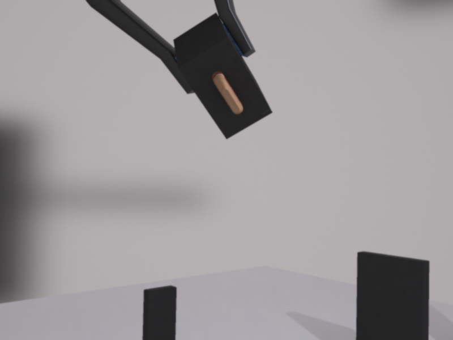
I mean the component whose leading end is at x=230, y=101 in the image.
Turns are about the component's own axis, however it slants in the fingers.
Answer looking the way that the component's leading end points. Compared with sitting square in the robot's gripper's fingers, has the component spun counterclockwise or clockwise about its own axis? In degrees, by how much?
Counterclockwise, 4°

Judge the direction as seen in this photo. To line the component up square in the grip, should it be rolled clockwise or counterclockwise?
Counterclockwise
